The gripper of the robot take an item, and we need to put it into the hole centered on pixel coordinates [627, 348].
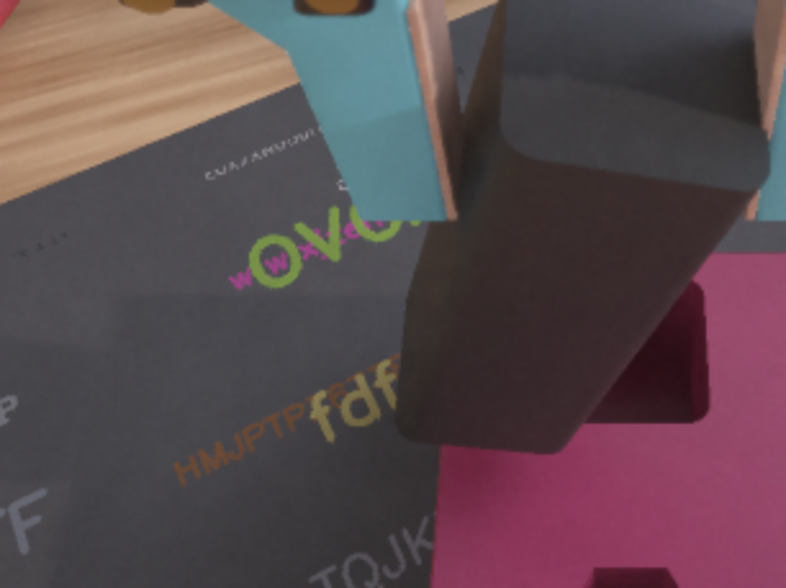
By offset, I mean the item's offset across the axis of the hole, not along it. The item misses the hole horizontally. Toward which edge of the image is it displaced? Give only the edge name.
left
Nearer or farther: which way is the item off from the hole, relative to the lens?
Nearer
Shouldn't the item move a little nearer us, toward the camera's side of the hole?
No
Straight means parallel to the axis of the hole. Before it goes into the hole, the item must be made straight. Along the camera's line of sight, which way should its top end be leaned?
Away from the camera
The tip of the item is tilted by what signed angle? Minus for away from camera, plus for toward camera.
-2°
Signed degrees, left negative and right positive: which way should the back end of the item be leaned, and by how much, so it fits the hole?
-16°
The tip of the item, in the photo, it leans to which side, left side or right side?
left
